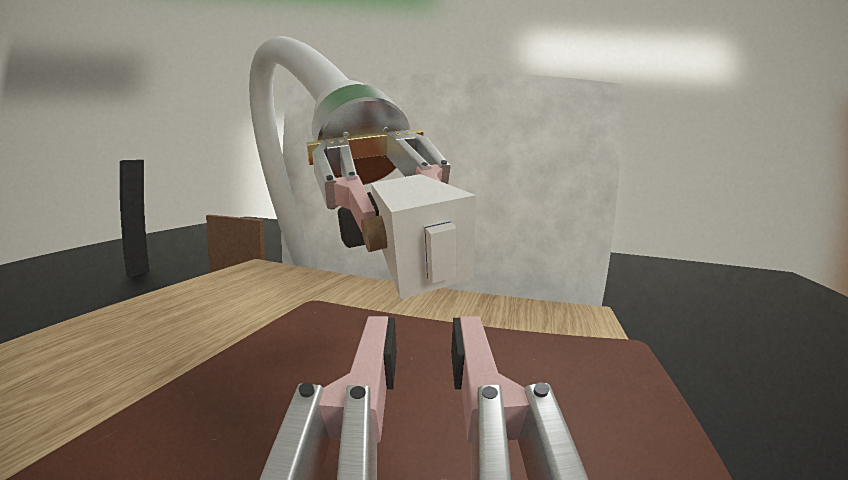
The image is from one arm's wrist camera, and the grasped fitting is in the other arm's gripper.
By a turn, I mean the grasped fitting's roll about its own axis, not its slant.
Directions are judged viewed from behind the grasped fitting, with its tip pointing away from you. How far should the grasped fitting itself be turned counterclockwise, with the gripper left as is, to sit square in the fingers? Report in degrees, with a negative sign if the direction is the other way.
2
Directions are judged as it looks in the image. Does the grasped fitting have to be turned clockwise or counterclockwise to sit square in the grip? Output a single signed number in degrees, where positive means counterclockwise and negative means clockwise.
-2
